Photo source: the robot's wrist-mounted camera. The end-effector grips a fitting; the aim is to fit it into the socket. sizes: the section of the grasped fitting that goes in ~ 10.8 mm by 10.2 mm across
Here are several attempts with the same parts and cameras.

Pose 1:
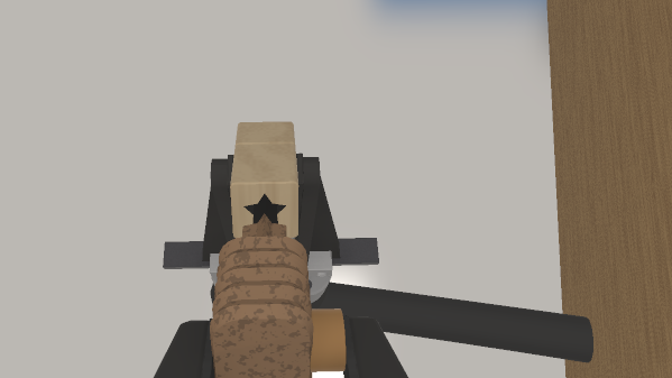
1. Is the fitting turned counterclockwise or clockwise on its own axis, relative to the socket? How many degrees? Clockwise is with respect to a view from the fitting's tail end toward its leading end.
0°
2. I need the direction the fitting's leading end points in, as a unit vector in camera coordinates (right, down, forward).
[-0.02, -0.44, 0.90]

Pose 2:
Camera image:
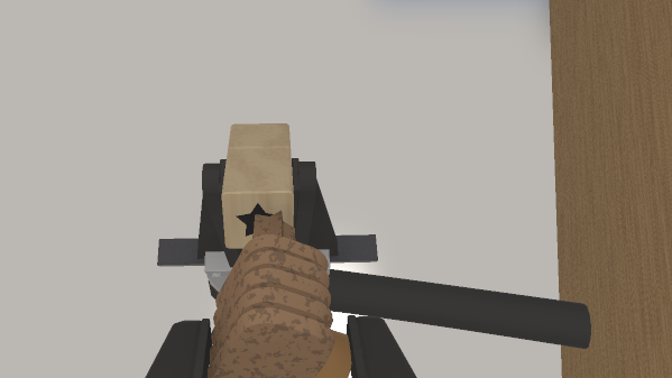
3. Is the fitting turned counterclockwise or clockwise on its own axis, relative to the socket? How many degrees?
clockwise, 25°
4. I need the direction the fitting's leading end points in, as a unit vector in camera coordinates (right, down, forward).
[0.00, -0.49, 0.87]

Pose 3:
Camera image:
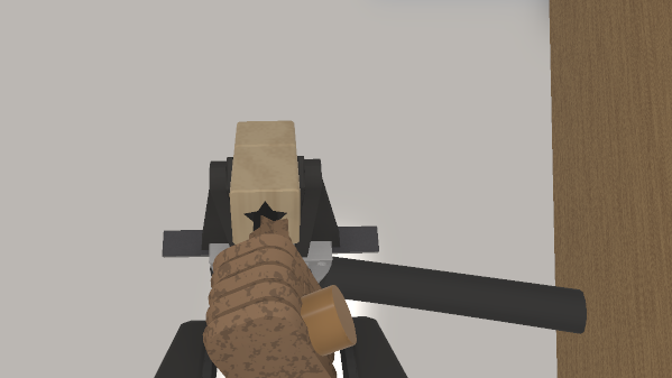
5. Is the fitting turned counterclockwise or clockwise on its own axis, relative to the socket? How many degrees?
counterclockwise, 26°
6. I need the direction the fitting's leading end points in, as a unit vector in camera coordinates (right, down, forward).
[-0.02, -0.44, 0.90]
